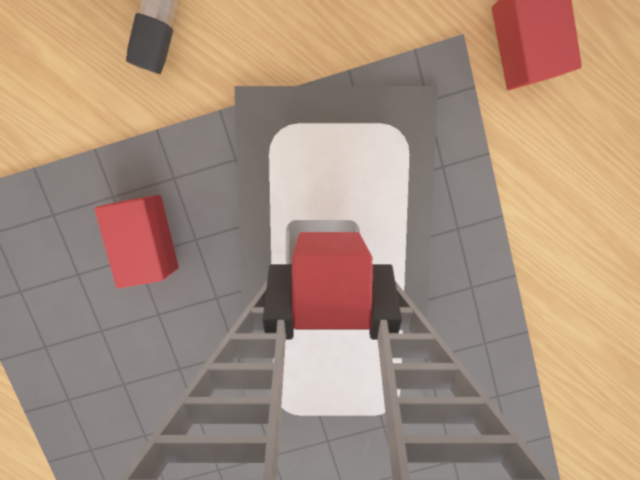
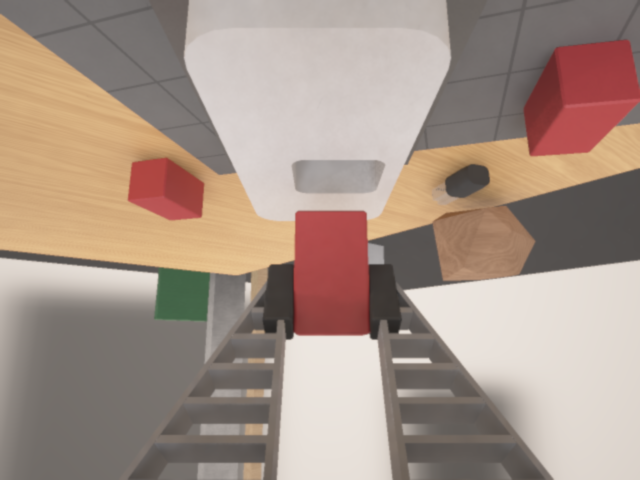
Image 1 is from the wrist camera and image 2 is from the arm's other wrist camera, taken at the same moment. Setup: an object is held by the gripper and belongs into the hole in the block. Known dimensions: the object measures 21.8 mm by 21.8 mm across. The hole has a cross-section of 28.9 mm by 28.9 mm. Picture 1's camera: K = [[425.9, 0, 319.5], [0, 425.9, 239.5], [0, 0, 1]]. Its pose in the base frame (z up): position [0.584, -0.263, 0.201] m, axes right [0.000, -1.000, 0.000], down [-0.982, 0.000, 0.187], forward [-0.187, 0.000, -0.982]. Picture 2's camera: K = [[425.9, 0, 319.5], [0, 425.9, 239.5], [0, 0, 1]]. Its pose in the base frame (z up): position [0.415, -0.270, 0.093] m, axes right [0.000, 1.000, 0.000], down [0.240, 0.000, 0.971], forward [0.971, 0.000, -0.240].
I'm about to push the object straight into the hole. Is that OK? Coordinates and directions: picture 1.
Yes. It's lined up and straight, so slide it straight in.
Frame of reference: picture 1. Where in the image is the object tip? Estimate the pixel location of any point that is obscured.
(329, 261)
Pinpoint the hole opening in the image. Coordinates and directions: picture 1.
(322, 256)
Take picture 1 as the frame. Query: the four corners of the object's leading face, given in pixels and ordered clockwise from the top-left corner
(300, 233), (358, 233), (357, 289), (300, 289)
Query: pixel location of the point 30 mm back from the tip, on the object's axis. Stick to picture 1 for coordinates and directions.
(331, 286)
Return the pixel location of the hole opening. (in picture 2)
(337, 178)
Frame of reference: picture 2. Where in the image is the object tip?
(330, 220)
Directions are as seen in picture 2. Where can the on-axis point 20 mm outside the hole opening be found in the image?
(337, 236)
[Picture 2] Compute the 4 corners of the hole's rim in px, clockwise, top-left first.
(290, 159), (387, 159), (375, 193), (295, 193)
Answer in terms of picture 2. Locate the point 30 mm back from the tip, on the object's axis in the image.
(330, 313)
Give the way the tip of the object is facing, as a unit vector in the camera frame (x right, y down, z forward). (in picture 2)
[0.00, -0.97, 0.24]
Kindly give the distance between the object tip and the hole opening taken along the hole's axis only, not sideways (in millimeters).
14 mm
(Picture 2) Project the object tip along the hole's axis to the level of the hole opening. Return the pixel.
(330, 179)
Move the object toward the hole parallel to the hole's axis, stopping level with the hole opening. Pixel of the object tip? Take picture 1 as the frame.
(328, 253)
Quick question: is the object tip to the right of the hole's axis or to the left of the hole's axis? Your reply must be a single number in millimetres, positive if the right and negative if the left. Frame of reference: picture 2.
-2
